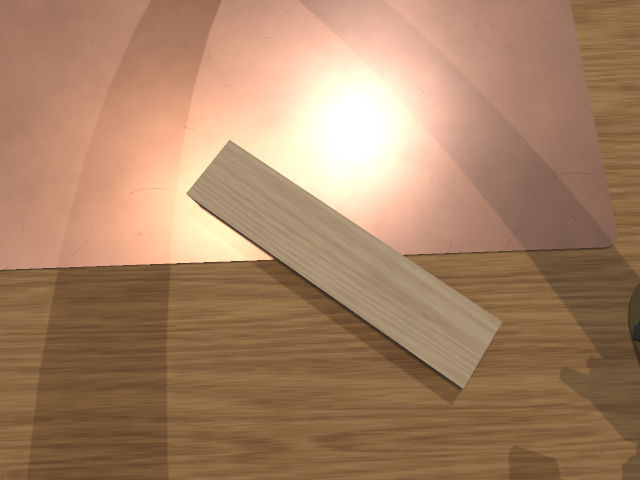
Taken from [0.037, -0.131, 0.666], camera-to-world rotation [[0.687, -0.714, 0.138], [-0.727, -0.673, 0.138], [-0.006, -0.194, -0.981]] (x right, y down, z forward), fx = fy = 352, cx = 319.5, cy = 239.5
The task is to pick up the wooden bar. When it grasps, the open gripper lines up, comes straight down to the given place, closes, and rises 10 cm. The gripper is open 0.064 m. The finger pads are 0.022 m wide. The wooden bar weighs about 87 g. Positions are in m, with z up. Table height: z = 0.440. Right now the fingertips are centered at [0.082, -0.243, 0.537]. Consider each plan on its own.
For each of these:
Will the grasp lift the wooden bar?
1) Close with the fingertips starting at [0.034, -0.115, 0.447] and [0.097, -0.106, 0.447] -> Yes
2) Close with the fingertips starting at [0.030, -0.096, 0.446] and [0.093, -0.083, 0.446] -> Yes
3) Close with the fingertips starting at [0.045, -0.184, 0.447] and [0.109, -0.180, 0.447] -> Yes
